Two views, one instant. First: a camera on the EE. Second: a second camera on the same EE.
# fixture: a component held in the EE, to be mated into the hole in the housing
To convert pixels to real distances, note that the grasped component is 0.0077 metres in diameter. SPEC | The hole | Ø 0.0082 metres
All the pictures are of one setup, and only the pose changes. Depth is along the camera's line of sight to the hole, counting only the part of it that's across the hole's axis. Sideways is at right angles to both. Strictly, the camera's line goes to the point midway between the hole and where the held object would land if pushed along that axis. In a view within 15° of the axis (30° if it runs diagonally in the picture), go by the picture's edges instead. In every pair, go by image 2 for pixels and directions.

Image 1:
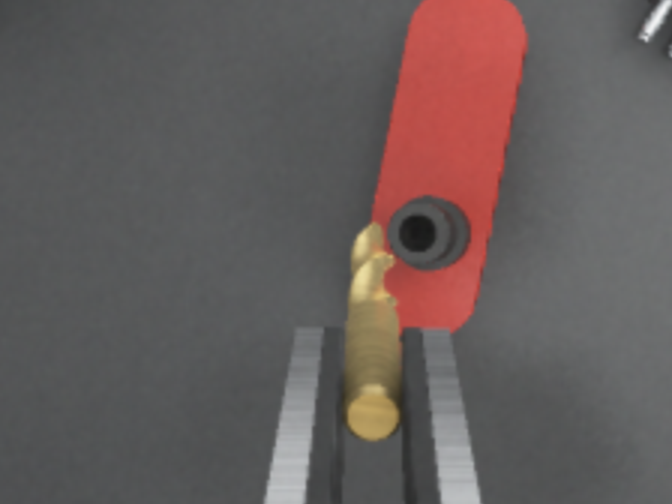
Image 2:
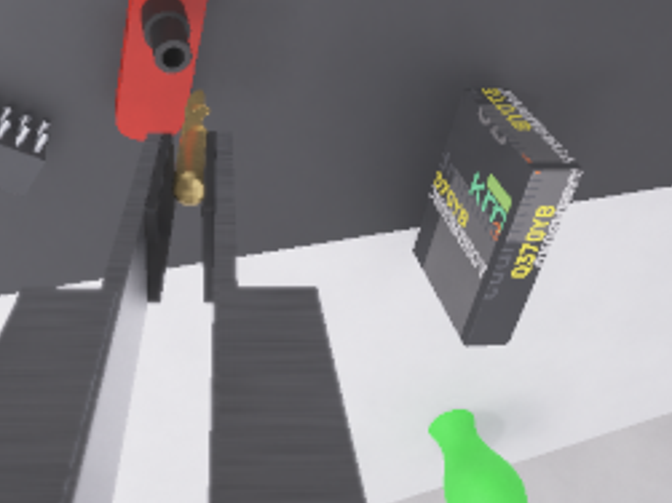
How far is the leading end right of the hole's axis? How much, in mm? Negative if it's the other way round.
+5
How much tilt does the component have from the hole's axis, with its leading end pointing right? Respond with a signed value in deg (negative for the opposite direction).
+7
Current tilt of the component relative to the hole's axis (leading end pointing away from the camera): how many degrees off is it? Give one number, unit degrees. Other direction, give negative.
+20
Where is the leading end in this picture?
(198, 100)

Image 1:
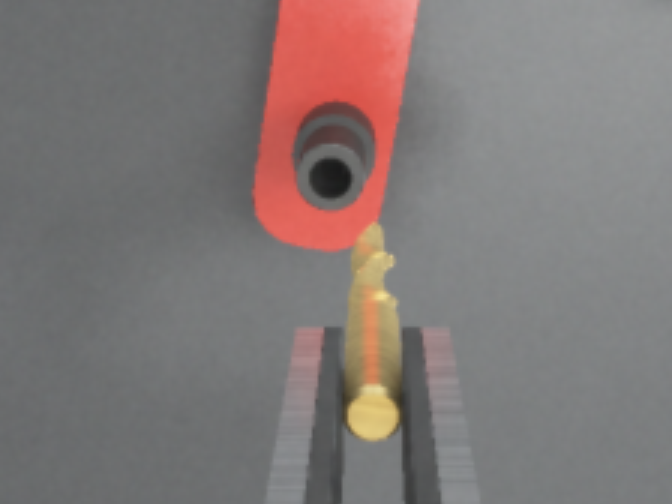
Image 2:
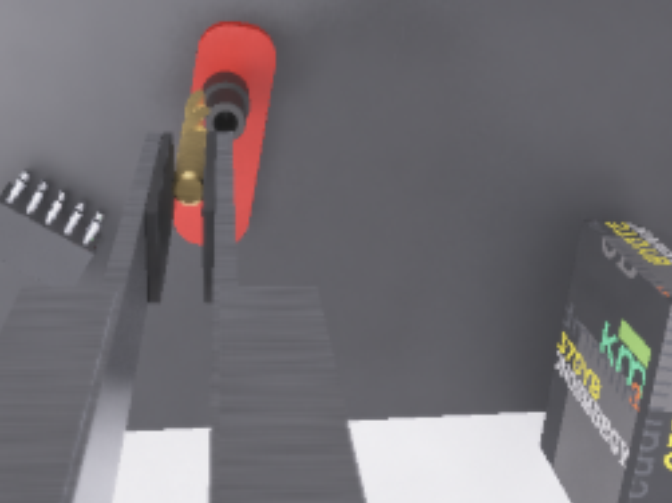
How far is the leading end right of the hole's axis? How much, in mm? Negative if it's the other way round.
-9
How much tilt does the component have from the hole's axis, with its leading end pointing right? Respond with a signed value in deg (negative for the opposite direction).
0
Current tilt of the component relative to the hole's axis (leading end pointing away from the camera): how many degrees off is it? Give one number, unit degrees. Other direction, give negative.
0
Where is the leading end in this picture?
(198, 100)

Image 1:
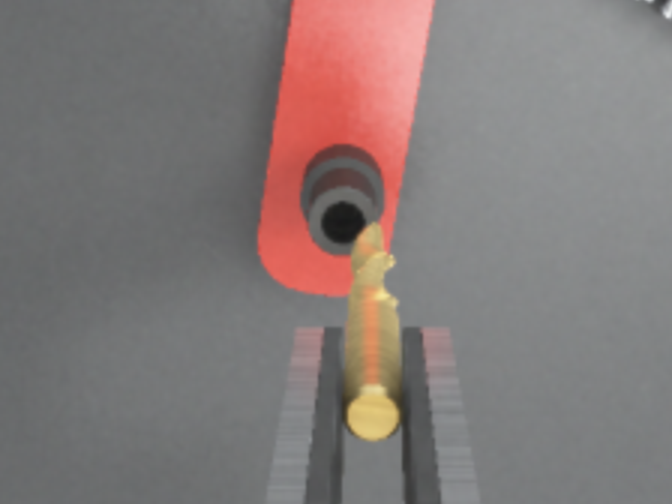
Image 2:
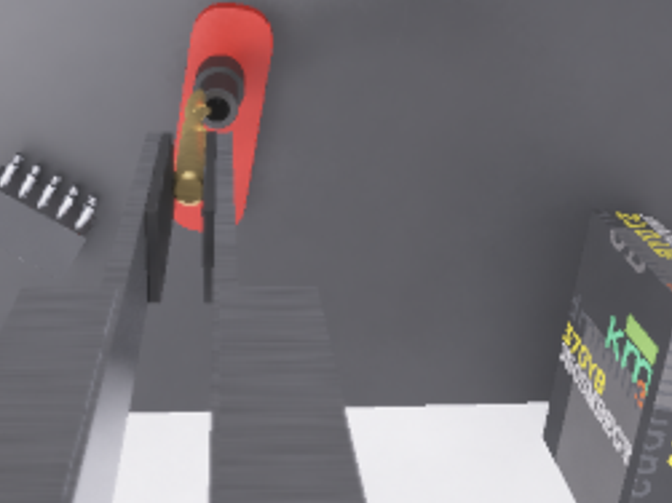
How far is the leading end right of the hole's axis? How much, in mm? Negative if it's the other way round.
-6
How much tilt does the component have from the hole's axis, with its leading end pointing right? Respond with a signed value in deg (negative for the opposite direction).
-1
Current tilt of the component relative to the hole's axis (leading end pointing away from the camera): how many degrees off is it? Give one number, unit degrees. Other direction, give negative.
+2
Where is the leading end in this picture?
(198, 100)

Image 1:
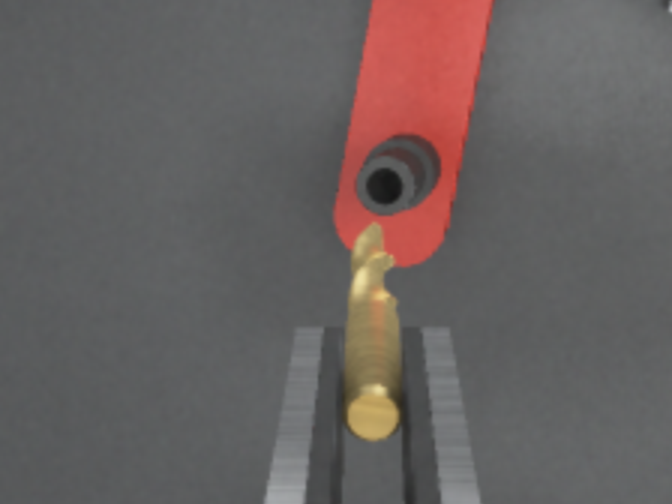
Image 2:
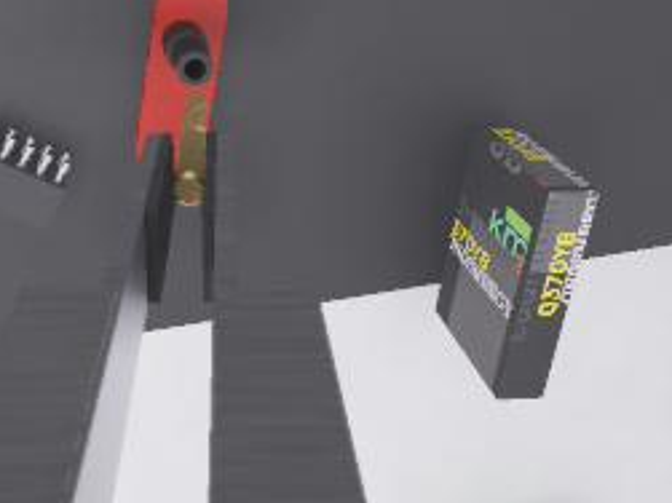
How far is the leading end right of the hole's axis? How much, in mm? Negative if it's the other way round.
-3
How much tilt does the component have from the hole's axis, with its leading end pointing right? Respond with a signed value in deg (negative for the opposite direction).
+8
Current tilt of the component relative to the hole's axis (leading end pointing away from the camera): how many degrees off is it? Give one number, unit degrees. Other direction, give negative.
+10
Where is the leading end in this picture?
(198, 100)

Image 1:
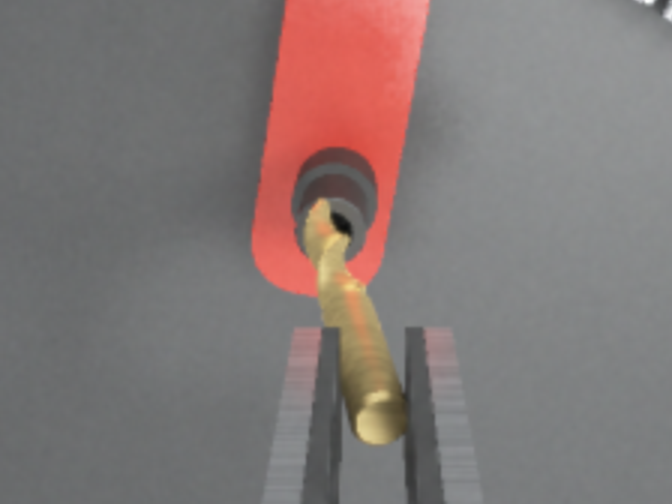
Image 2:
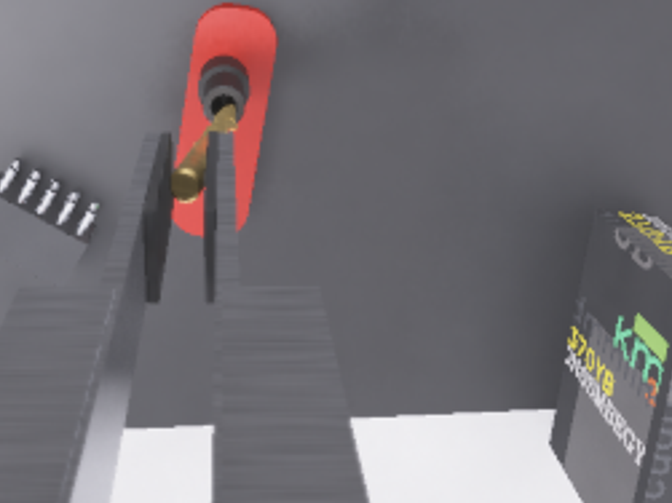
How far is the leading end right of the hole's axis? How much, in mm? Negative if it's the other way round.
+2
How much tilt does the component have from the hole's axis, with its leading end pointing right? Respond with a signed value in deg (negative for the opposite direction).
+9
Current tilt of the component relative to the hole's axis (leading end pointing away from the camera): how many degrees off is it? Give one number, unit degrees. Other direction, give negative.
+5
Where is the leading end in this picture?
(230, 116)

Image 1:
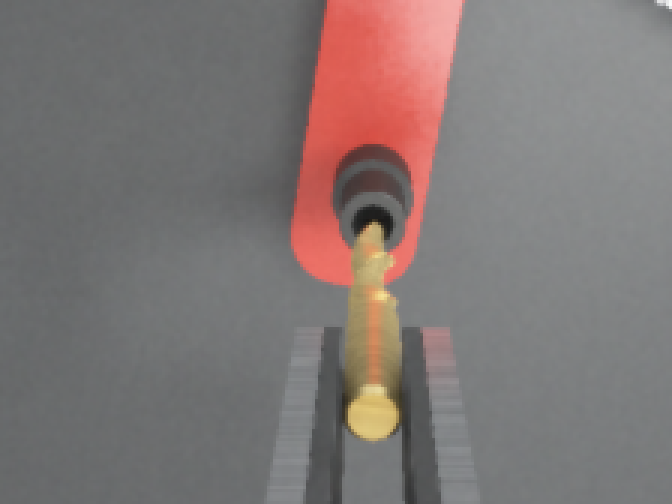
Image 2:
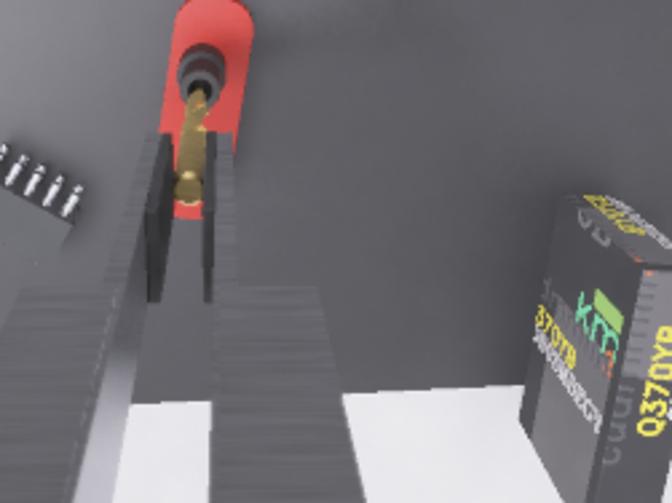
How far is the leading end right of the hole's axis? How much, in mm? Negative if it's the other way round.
0
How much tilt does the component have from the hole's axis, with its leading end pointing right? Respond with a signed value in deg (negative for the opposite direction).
0
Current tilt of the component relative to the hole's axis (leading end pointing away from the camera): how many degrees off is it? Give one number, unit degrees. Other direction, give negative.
0
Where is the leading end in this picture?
(198, 100)
